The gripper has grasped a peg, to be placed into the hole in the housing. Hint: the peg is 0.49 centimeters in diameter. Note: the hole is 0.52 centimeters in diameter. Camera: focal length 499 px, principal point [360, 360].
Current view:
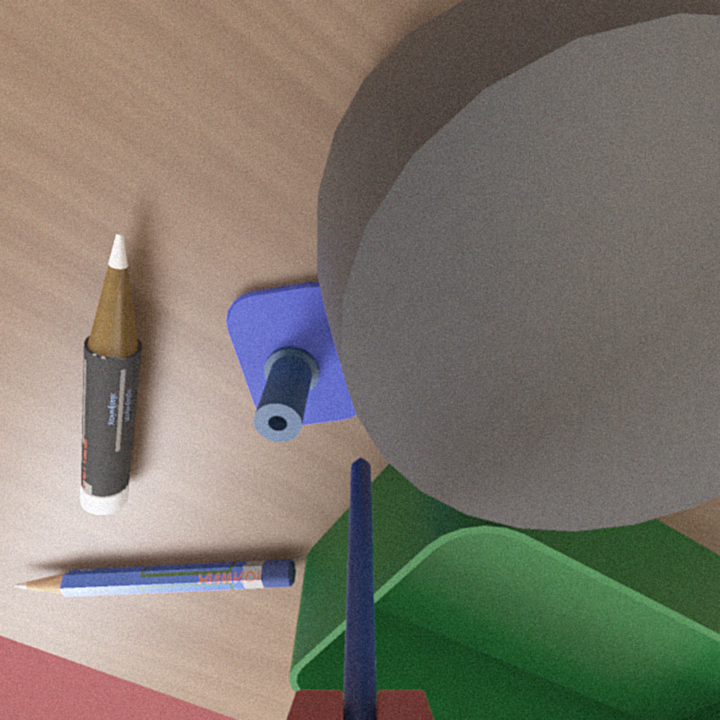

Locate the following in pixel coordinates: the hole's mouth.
[277, 423]
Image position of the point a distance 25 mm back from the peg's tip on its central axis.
[360, 539]
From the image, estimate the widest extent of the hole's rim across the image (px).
20 px
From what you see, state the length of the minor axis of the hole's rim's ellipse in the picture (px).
15 px
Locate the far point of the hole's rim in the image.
[276, 431]
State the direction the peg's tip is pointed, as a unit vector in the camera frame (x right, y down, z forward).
[0.00, -0.47, 0.88]
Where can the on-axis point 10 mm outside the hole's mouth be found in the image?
[270, 448]
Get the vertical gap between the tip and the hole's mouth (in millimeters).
10.9 mm
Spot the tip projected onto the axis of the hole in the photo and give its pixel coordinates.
[270, 451]
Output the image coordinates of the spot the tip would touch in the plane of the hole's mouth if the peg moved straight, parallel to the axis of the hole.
[362, 431]
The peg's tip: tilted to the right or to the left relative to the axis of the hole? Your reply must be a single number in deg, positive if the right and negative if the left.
-1
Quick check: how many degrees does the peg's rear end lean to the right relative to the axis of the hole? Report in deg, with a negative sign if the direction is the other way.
+1
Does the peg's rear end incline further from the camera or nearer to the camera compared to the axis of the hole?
Nearer
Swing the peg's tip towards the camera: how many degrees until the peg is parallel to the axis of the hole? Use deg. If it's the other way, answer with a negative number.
+3
